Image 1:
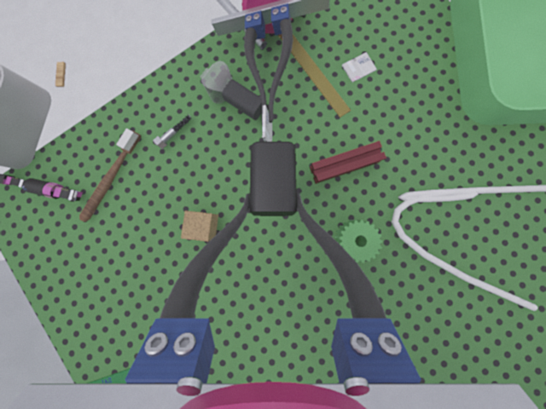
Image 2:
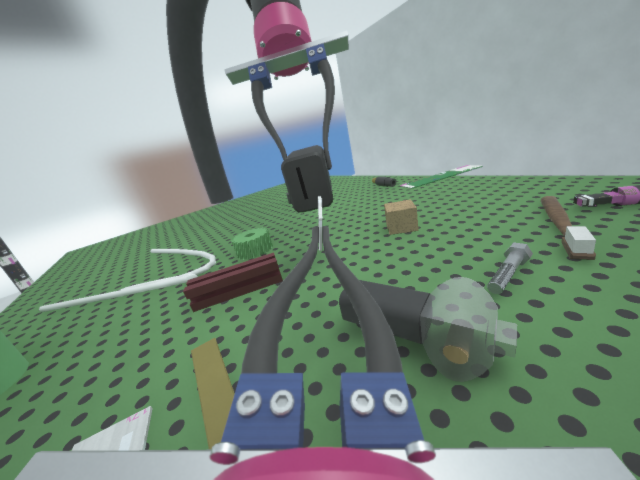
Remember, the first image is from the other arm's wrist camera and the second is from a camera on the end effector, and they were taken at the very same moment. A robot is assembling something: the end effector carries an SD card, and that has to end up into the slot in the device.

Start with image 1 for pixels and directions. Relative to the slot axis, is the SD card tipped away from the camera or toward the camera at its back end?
Away
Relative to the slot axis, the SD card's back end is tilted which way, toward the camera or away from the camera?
Away
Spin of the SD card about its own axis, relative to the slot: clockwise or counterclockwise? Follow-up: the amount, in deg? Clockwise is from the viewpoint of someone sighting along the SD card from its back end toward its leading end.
14° clockwise
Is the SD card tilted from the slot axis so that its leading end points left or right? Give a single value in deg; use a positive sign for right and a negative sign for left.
0
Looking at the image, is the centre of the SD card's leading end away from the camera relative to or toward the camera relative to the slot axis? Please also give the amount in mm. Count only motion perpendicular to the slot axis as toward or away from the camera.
20.0 mm away
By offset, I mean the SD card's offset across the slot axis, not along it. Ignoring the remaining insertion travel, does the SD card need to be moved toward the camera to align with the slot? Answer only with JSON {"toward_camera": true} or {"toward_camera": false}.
{"toward_camera": true}
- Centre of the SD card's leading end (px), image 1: [267, 144]
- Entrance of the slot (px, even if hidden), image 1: [277, 150]
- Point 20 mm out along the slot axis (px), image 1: [277, 127]
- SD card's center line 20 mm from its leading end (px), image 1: [267, 125]
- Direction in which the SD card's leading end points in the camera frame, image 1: [0.00, 0.96, -0.28]
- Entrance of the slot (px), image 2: [302, 183]
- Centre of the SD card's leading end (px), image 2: [319, 211]
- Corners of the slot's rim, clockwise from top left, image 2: [295, 167], [299, 166], [308, 198], [304, 199]
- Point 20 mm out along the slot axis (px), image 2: [300, 190]
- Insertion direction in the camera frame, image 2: [0.01, -0.43, 0.90]
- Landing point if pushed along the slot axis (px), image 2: [320, 205]
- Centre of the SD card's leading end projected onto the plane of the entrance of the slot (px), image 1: [267, 159]
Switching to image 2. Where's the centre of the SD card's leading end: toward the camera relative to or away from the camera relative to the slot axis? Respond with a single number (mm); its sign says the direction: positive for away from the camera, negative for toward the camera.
14.9
